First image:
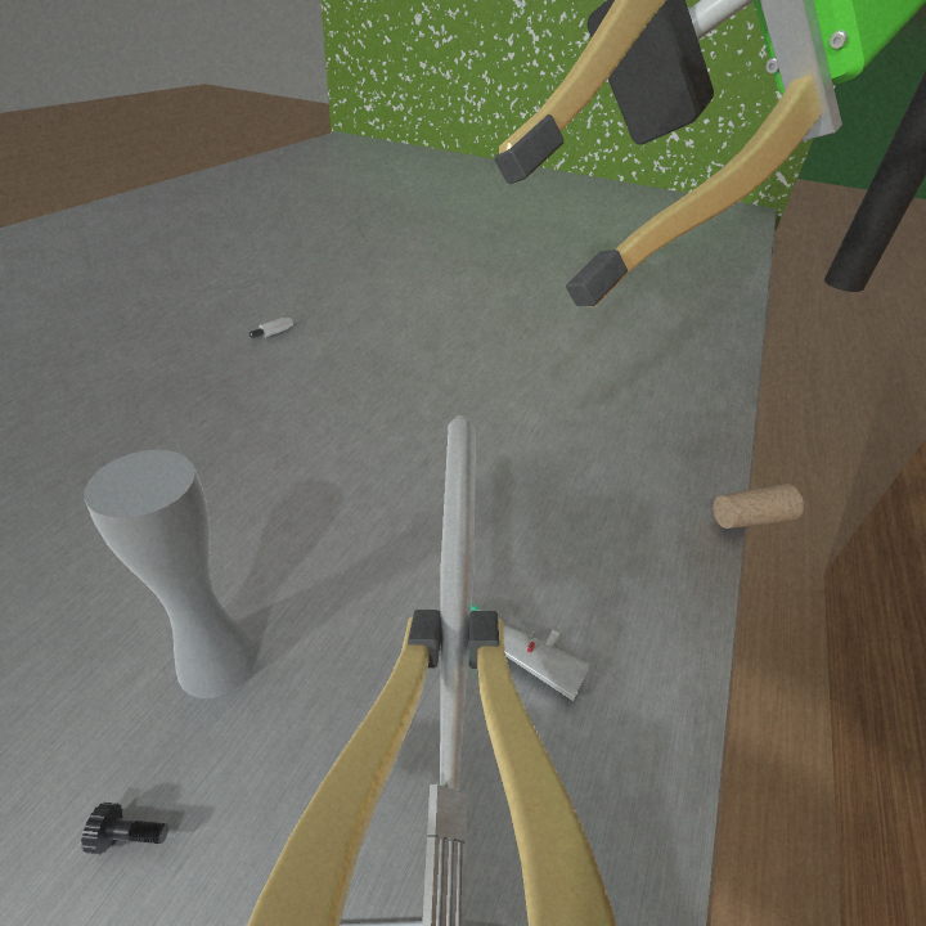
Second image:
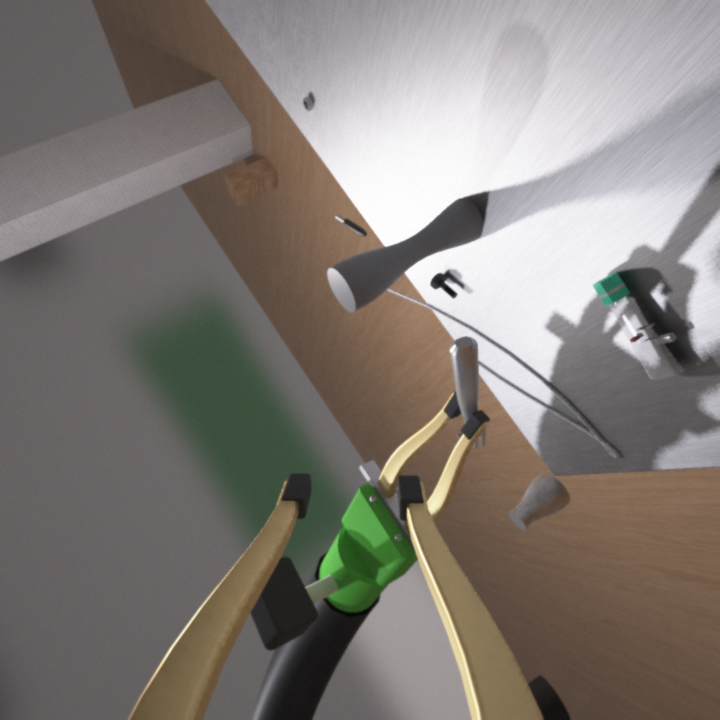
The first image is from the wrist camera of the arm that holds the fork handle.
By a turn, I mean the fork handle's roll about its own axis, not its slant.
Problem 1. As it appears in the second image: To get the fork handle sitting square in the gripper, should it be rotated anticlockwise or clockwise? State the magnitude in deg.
22° anticlockwise
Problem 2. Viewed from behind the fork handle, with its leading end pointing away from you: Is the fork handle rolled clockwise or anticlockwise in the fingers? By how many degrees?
22° anticlockwise
